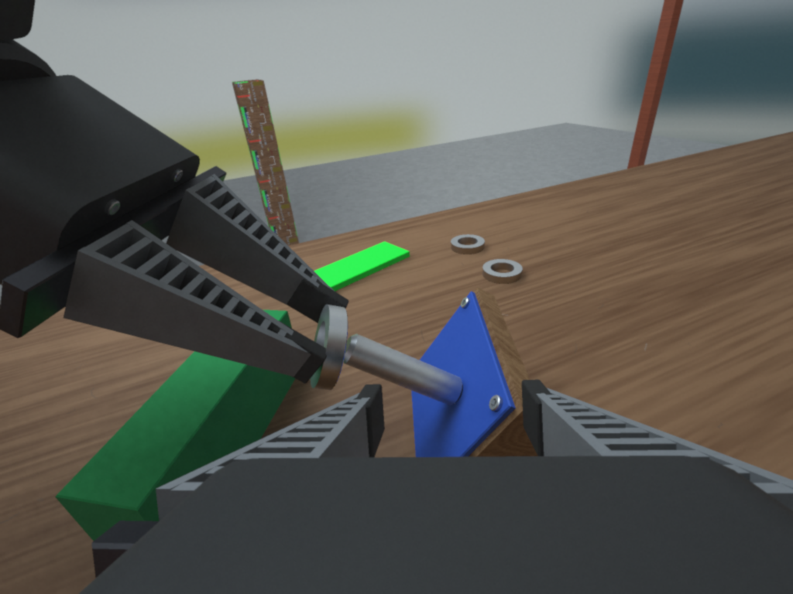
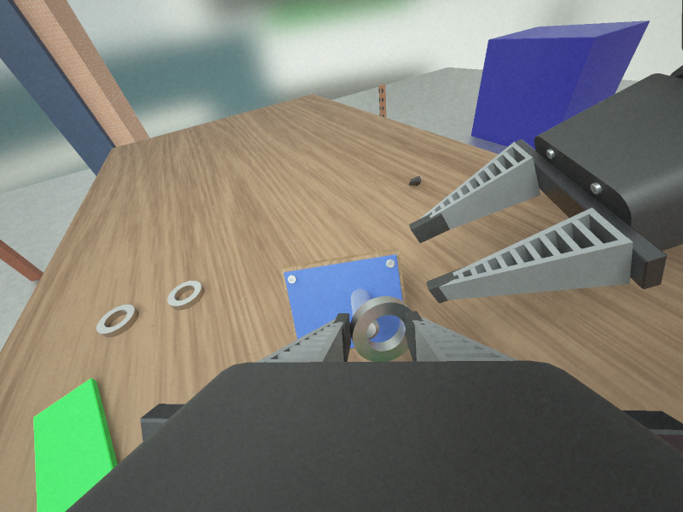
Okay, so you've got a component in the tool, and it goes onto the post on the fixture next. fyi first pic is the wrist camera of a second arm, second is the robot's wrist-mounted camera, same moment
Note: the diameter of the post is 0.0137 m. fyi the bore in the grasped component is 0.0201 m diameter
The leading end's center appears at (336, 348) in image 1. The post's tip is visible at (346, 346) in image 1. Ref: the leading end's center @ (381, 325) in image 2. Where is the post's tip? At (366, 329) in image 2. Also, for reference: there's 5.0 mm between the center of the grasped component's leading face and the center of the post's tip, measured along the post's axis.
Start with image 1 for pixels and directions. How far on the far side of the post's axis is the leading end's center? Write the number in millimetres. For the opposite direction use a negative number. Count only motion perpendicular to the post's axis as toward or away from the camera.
-8.0
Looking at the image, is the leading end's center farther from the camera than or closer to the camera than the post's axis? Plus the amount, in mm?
8.0 mm closer
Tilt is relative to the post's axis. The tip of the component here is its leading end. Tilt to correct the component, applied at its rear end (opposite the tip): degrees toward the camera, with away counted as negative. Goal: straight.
-2°
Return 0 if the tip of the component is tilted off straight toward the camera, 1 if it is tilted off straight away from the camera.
1
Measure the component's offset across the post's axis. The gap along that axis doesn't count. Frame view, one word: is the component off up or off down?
down
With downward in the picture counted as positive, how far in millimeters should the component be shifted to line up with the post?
-1.9 mm
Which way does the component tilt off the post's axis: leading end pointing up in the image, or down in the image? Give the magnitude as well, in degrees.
14° up
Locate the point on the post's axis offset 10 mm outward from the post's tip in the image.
(324, 337)
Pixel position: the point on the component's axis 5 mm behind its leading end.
(324, 346)
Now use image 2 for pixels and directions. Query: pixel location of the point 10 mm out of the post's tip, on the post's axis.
(368, 338)
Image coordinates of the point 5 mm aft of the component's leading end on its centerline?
(384, 331)
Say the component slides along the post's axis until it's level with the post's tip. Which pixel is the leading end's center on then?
(379, 321)
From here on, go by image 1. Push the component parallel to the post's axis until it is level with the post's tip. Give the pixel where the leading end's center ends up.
(348, 352)
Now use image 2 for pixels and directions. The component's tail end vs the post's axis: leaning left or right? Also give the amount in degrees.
8° right
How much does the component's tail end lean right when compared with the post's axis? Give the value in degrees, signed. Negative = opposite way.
8
